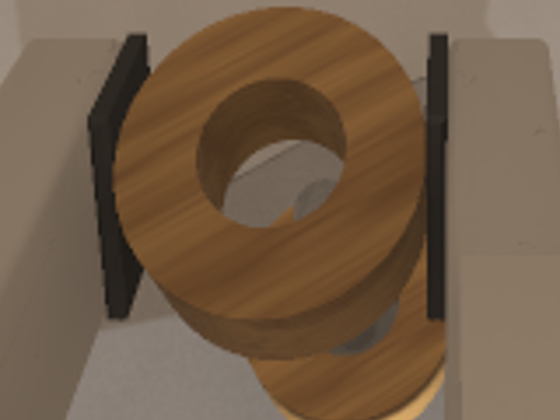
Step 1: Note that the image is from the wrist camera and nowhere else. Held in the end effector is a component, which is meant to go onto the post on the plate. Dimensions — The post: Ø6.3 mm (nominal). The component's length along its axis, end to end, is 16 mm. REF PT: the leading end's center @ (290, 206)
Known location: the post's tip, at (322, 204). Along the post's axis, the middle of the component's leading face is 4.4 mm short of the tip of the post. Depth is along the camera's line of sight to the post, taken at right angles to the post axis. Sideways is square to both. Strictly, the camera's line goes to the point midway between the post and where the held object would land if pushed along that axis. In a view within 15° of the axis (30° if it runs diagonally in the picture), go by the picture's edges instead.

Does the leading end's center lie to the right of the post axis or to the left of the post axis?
left
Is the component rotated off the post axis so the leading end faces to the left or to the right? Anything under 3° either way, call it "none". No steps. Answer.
none
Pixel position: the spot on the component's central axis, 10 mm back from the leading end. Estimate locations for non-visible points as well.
(278, 172)
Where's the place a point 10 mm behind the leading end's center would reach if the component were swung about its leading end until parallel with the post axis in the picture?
(278, 172)
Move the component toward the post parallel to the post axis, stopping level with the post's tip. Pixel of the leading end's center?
(294, 220)
